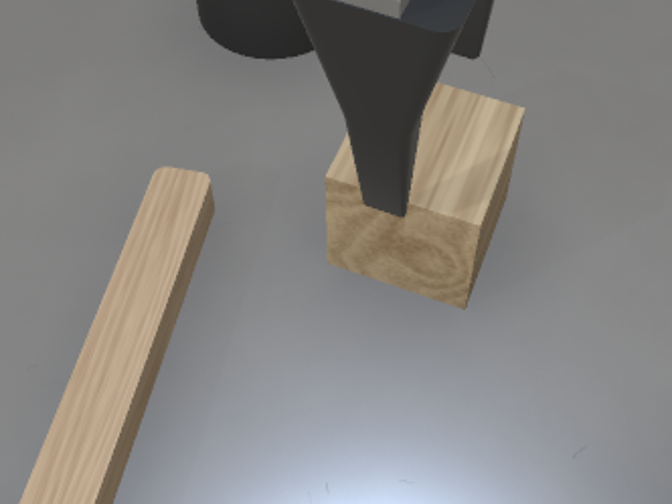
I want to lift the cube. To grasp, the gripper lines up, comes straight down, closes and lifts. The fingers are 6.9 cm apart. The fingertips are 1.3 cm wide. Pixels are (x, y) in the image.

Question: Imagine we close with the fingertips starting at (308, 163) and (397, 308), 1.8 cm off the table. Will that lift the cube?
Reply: No
